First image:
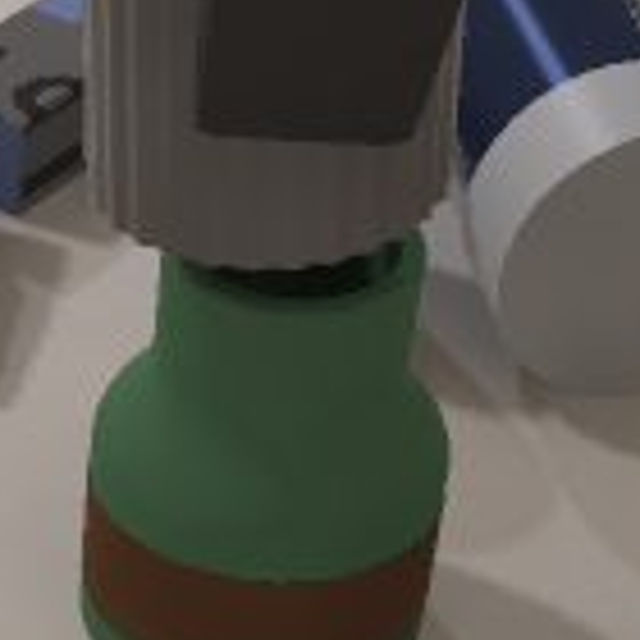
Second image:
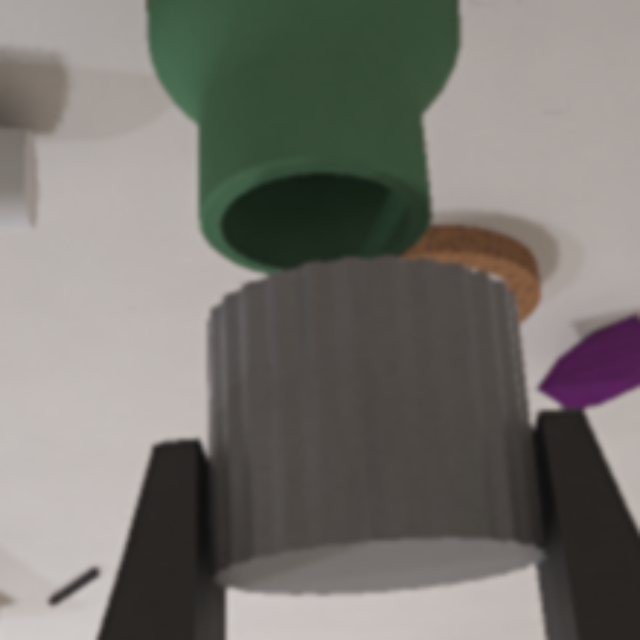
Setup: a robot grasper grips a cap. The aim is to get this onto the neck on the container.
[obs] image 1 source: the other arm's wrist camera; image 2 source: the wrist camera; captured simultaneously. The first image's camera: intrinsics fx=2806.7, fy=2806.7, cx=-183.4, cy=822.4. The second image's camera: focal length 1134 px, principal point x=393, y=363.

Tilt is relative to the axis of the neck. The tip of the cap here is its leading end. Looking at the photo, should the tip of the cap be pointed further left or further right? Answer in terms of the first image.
It should be pointed further left.

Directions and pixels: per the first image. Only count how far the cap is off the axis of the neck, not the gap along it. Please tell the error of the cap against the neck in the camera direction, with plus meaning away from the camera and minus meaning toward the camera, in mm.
-4.1 mm

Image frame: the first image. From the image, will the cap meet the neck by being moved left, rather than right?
No
